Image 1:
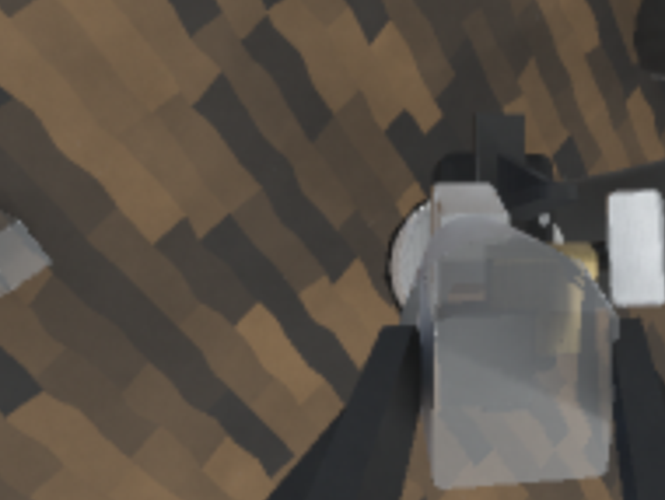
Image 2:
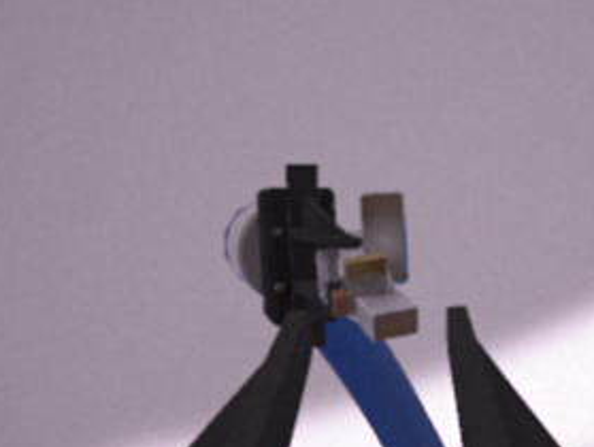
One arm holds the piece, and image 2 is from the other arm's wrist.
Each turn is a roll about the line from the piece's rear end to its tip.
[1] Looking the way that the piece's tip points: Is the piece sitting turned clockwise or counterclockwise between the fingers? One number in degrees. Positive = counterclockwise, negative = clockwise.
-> -5.0
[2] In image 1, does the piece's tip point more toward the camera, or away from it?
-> away
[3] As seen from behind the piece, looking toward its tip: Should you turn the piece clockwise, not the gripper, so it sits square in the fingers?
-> no
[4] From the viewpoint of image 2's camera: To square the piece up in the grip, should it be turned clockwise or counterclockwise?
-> clockwise
